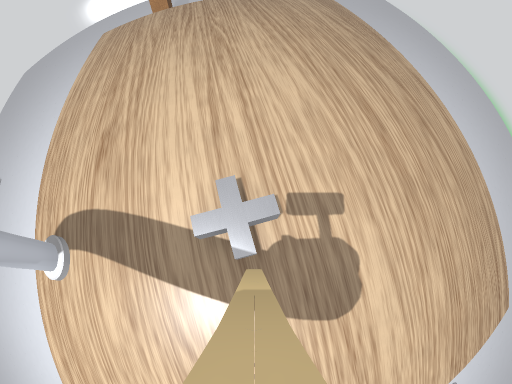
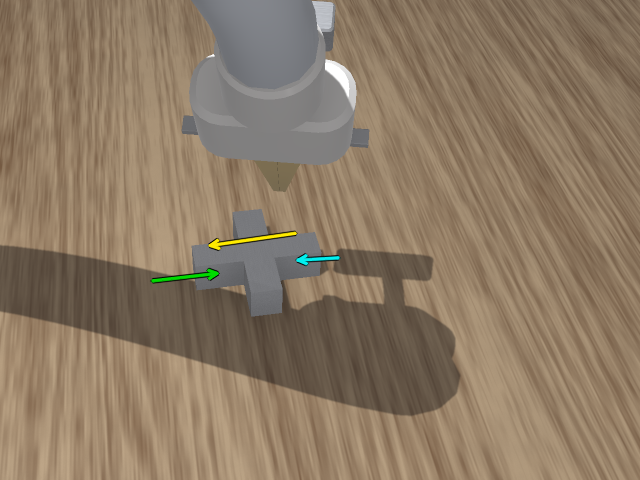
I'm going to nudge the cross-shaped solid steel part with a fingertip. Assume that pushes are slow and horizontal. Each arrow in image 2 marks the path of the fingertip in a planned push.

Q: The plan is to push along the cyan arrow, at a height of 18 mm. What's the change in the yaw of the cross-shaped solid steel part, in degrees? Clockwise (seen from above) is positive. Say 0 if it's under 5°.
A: 0

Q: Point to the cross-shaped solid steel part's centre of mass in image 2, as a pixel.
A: (256, 260)
